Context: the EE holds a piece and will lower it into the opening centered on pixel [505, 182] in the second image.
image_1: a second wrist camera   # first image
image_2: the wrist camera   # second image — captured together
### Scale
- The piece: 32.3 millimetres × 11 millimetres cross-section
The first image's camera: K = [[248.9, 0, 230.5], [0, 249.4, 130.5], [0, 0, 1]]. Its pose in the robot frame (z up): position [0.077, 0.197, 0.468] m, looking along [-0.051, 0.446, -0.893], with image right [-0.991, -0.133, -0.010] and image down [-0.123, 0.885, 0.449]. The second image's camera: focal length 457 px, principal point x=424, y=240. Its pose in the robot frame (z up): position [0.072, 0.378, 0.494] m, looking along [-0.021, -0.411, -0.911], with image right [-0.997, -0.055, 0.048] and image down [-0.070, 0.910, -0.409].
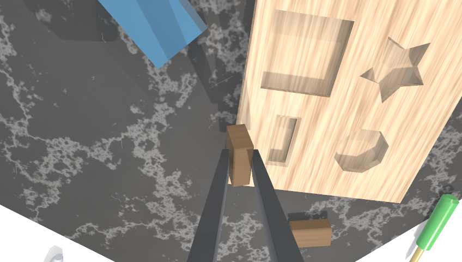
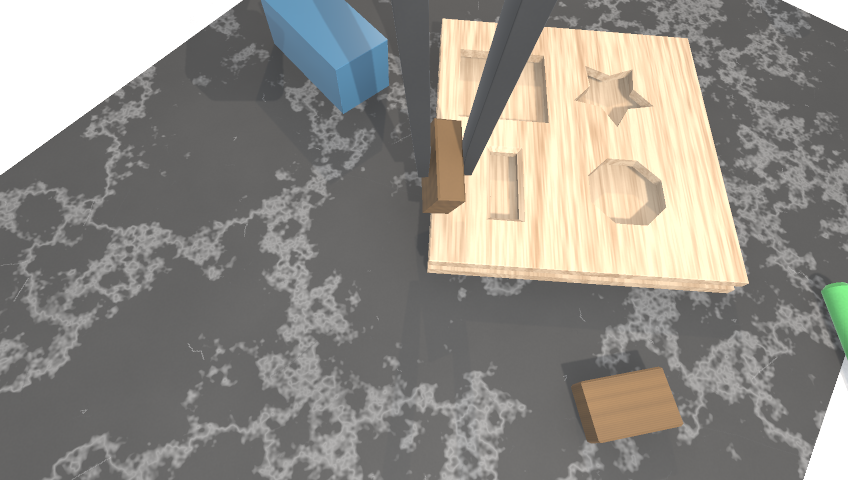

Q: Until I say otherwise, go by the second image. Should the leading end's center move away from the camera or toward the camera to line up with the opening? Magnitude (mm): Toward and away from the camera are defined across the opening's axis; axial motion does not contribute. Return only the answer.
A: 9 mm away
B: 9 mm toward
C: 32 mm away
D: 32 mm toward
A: A
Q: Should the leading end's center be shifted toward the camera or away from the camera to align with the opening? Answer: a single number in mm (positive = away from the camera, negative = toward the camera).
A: 9
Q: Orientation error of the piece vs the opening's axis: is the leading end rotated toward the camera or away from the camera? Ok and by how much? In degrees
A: away, 9.0 deg
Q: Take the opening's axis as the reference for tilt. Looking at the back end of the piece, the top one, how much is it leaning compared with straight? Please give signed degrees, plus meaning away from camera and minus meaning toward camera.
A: -9.0°
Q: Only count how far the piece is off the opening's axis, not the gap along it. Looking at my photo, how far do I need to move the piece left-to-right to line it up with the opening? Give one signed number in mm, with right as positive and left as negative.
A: +30 mm
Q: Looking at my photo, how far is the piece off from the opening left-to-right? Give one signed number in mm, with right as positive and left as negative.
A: -30 mm
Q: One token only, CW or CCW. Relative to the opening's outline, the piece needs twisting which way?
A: CW
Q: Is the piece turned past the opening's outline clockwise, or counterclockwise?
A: counterclockwise
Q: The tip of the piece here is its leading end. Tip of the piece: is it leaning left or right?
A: Left.
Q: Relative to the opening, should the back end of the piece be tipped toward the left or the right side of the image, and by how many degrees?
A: Toward the left side, 16.8 degrees
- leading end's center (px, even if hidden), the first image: x=234, y=143
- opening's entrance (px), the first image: x=282, y=142
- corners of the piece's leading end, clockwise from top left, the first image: x=227, y=126, x=243, y=124, x=240, y=159, x=226, y=161
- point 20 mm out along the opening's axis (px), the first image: x=288, y=159
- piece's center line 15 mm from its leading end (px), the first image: x=240, y=161
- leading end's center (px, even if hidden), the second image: x=433, y=176
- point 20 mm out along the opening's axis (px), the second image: x=515, y=155
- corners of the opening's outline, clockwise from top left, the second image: x=490, y=148, x=517, y=150, x=520, y=217, x=491, y=215
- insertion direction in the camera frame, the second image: [-0.05, 0.41, 0.91]
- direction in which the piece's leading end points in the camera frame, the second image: [-0.29, 0.18, 0.94]
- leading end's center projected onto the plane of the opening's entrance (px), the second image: x=432, y=182
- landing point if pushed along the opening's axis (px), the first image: x=234, y=140
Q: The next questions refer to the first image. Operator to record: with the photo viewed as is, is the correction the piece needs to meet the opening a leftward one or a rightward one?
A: Rightward
